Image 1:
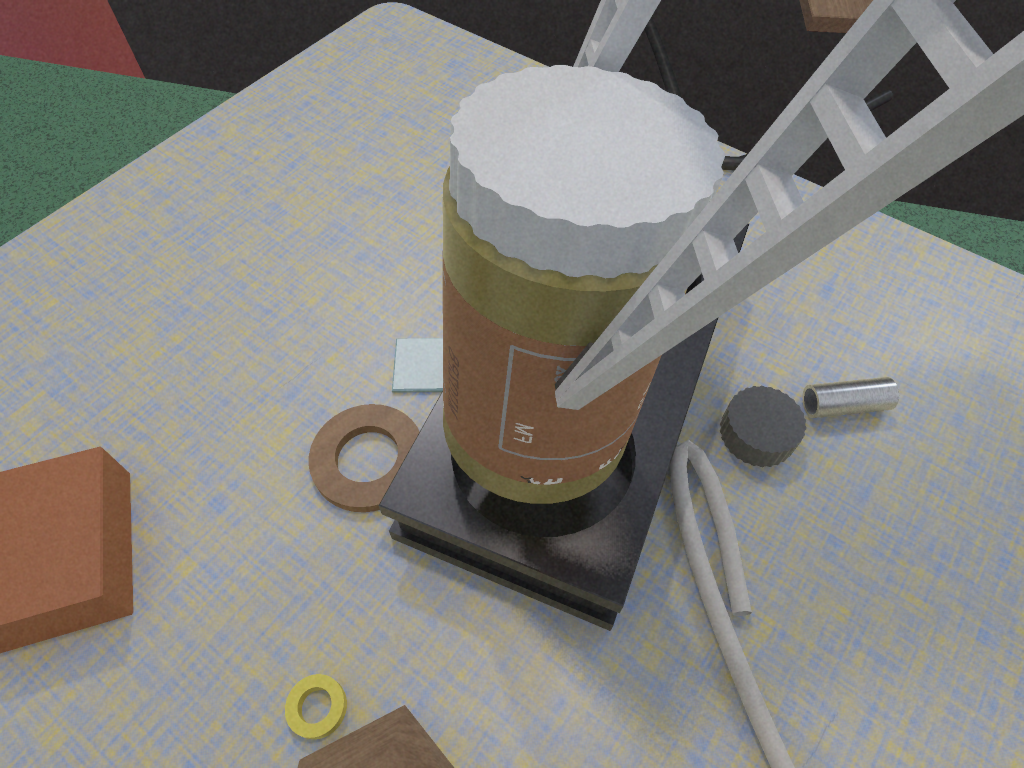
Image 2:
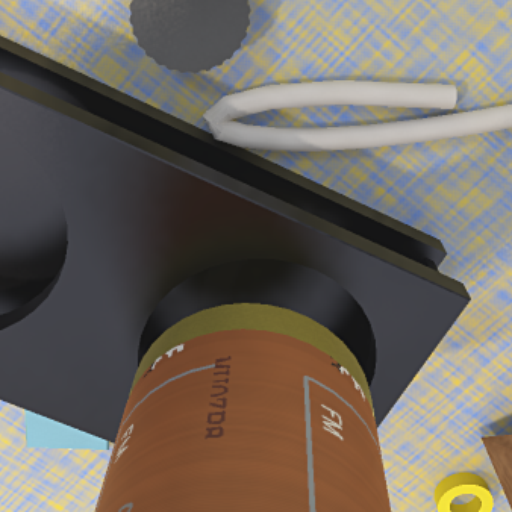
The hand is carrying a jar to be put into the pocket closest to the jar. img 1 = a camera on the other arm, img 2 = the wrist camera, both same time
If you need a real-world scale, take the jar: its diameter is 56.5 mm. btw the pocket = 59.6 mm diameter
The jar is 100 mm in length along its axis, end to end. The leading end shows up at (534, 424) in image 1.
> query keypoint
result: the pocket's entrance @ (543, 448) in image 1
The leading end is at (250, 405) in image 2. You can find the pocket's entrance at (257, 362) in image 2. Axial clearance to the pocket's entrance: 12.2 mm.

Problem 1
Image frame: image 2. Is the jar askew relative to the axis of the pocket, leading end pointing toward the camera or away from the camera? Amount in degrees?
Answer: Away, 5°

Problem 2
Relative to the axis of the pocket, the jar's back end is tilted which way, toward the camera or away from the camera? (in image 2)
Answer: Toward

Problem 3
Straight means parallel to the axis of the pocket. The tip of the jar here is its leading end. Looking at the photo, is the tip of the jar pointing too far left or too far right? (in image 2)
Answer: It's pointing too far right.

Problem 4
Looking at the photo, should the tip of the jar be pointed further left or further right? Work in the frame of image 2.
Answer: It should be pointed further left.

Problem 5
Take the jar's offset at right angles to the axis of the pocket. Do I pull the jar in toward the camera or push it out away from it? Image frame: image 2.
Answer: Pull it in toward the camera, 3 mm.

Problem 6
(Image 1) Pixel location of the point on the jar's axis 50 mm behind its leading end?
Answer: (555, 314)

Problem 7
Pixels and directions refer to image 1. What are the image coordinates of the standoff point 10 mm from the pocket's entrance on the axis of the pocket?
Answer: (544, 433)

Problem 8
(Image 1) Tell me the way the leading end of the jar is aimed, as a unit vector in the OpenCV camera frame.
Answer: [-0.08, 0.61, 0.79]

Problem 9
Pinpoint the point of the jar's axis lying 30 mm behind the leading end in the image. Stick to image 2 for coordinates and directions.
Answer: (245, 495)

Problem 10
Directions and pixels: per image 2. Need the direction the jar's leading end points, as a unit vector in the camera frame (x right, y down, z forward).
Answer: [0.07, -0.31, 0.95]

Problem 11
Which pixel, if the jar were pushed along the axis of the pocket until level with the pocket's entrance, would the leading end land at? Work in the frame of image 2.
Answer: (248, 372)

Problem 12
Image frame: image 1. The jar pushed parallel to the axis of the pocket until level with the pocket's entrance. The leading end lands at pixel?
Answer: (533, 443)

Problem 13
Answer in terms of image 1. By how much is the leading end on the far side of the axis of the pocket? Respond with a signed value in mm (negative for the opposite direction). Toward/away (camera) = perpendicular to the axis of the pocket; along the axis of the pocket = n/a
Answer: 2

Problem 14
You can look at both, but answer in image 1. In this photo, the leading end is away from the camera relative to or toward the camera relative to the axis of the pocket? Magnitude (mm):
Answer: Away, 2 mm

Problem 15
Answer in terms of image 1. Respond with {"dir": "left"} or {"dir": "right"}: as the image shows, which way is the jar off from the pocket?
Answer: {"dir": "left"}

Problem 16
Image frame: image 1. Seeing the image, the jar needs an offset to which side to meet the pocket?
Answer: The right

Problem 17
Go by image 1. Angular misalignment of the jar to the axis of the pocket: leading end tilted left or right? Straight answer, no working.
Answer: Left
